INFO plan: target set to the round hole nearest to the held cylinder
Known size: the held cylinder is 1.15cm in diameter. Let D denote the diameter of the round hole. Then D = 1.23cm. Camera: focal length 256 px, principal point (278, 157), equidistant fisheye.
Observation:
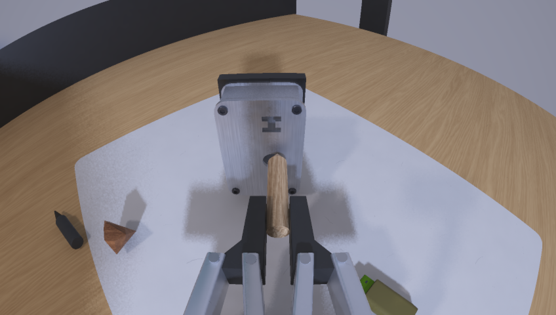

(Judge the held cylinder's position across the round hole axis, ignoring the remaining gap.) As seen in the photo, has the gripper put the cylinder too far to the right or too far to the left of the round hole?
It has put it too far to the right.
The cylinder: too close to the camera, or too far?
Too close
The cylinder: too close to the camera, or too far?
Too close
